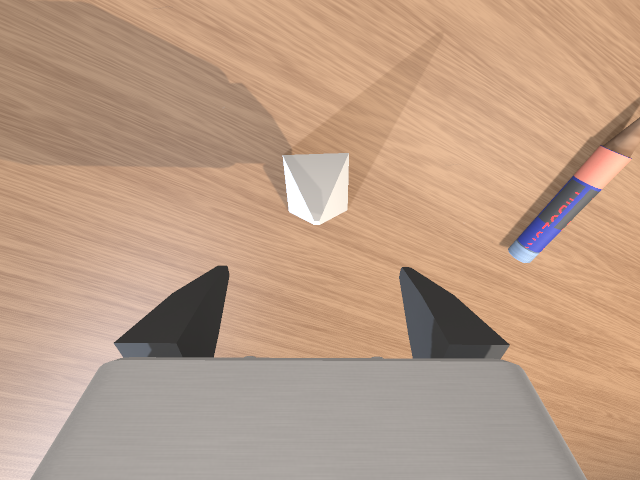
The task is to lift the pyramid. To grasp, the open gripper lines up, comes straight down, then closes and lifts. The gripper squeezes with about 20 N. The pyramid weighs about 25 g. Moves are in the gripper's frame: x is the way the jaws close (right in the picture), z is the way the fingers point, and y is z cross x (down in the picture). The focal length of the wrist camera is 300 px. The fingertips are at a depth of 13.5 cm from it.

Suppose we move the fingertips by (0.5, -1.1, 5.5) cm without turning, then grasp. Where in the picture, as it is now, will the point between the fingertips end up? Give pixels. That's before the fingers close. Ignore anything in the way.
(325, 191)

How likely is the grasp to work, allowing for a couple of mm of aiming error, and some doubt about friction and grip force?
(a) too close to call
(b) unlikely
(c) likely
c
